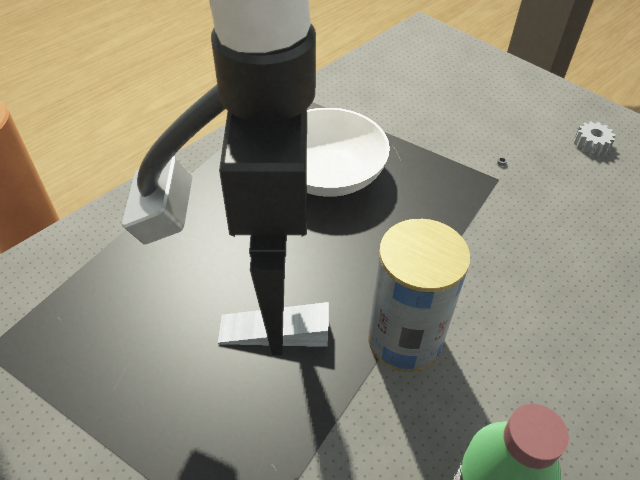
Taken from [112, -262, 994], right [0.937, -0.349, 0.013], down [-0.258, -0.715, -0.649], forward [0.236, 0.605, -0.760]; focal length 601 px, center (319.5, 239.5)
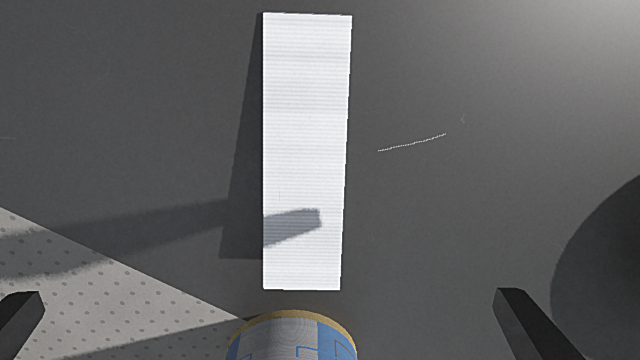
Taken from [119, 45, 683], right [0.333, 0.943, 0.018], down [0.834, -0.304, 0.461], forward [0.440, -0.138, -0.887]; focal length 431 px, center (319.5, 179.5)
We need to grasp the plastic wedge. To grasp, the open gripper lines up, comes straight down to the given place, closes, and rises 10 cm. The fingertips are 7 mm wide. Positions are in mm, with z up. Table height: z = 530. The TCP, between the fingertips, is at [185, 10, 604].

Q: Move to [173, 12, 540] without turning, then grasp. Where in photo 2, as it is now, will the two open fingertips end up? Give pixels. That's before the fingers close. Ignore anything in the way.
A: [124, 147] and [426, 147]

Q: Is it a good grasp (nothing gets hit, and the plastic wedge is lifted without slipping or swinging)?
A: Yes

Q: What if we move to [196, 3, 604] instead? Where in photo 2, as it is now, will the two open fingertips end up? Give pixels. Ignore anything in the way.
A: [43, 337] and [472, 333]
